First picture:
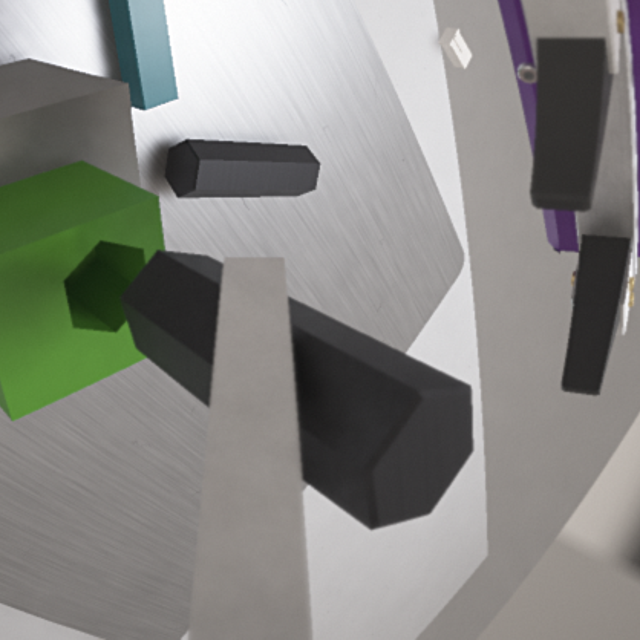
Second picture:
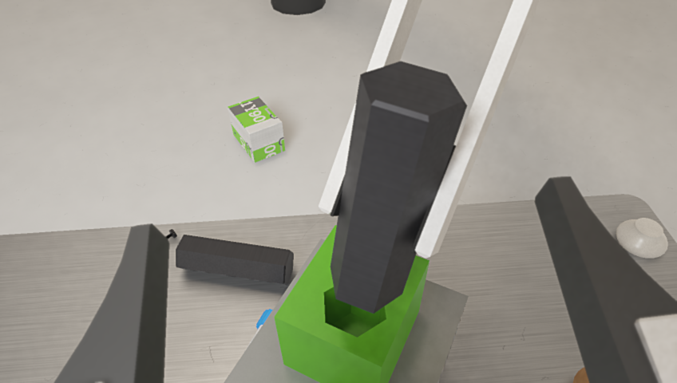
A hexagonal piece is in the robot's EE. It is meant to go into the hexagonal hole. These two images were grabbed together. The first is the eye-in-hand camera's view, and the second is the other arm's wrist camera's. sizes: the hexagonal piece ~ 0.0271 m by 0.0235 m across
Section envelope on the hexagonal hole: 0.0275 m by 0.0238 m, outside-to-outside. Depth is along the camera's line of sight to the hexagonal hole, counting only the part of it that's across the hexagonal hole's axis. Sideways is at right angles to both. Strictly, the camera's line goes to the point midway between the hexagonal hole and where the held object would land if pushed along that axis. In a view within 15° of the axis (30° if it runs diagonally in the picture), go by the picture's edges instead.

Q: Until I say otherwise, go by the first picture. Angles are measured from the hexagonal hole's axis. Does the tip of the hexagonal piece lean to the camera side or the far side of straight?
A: It leans to the far side, by 7°.

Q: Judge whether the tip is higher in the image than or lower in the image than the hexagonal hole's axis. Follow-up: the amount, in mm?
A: higher, 5.8 mm

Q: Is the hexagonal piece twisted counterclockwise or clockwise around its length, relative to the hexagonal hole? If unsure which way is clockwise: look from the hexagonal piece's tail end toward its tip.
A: counterclockwise

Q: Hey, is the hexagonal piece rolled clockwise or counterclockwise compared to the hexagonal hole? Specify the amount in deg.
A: counterclockwise, 5 degrees

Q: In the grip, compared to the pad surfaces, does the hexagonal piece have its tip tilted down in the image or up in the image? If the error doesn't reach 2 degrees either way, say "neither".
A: down

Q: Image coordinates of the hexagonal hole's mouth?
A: (108, 288)

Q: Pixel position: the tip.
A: (169, 300)

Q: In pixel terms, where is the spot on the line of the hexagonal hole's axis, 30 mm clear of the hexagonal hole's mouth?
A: (176, 335)

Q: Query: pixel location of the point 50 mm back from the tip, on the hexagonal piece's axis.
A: (308, 388)

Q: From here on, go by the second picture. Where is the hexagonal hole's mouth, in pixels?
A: (354, 305)

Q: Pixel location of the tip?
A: (365, 281)

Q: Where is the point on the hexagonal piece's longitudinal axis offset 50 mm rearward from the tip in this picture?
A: (391, 175)

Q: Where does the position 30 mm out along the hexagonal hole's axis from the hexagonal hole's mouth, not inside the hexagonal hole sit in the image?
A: (355, 260)

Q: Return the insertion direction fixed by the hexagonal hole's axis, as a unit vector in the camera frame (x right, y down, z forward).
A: [0.01, 0.70, 0.71]

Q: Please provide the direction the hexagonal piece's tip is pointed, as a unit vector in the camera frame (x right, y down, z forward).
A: [-0.11, 0.73, 0.68]

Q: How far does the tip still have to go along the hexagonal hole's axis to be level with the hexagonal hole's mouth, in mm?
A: 24.1 mm

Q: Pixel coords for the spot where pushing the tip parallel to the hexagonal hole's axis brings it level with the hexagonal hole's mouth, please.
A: (363, 317)

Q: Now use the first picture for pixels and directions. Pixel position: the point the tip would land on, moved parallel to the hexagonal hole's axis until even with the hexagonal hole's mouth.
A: (115, 265)
